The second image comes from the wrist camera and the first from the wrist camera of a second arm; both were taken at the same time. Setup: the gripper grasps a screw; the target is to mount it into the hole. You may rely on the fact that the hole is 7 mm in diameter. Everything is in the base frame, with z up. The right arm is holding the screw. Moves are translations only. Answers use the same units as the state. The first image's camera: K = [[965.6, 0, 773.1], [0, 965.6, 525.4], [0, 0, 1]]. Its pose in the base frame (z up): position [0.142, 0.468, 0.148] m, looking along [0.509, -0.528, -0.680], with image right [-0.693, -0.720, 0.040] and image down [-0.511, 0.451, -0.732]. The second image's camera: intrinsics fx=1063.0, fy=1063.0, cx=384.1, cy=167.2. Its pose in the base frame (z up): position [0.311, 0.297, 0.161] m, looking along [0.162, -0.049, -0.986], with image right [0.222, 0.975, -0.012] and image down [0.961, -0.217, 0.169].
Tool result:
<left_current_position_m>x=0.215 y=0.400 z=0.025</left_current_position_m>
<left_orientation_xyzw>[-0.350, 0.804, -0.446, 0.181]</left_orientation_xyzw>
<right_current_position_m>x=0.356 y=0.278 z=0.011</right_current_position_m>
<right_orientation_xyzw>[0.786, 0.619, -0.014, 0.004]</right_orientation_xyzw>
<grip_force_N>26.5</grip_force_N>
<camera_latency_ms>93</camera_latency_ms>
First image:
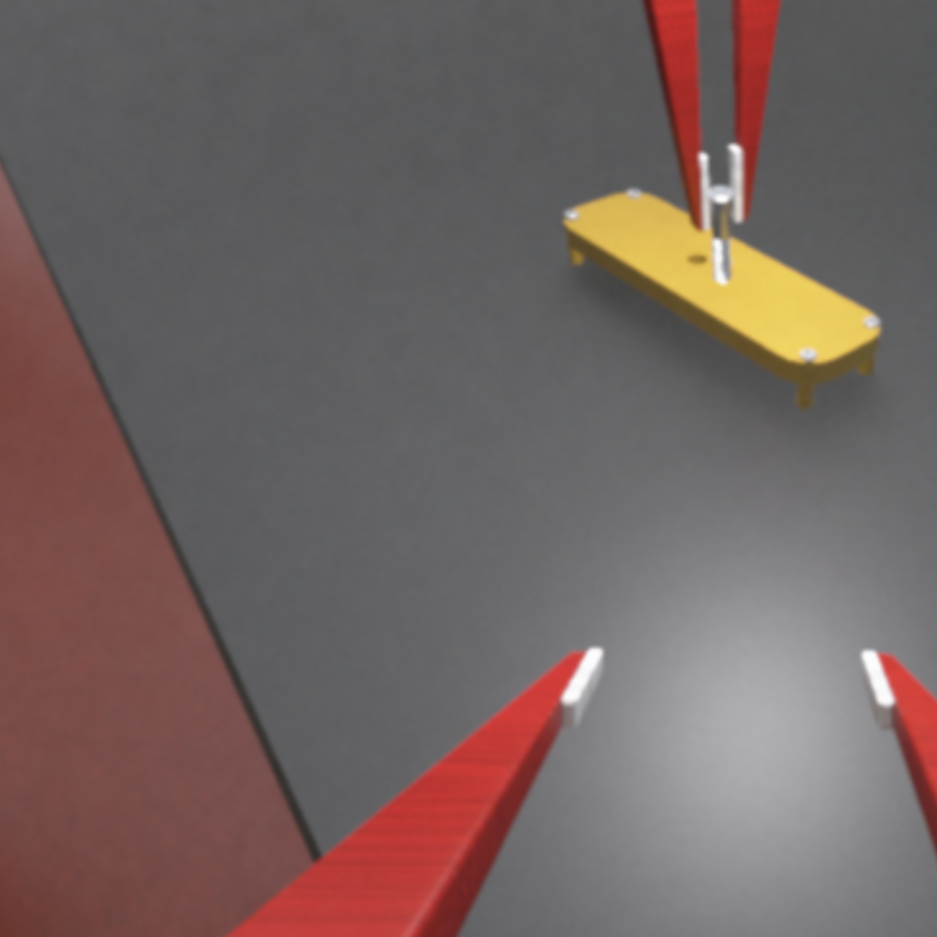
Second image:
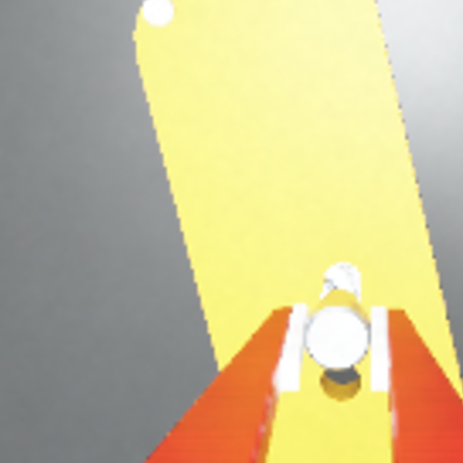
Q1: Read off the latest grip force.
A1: 26.5 N
